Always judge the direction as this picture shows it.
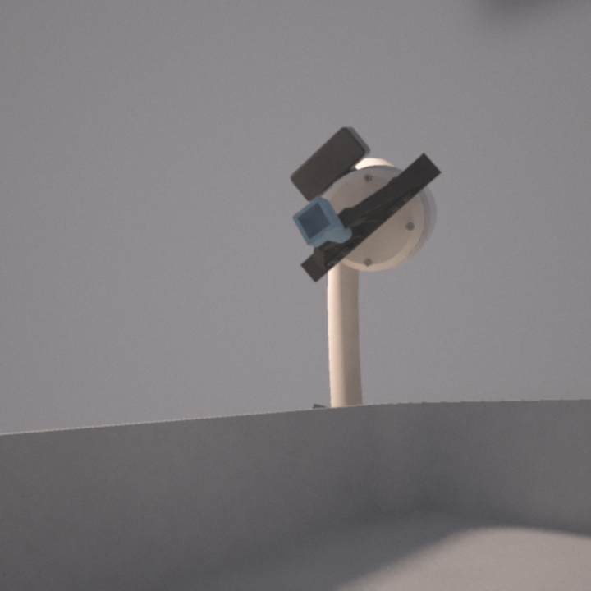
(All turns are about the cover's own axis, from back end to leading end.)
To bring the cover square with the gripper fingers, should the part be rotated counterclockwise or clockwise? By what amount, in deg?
7.1 degrees counterclockwise
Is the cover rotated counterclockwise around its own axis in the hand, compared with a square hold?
no
